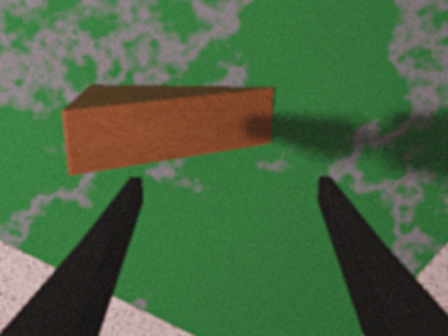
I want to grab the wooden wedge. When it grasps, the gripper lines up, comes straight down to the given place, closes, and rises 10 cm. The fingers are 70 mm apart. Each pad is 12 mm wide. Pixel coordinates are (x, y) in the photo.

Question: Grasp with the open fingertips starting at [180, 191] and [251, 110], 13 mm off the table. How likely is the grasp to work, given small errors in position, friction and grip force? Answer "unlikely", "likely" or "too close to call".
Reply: unlikely
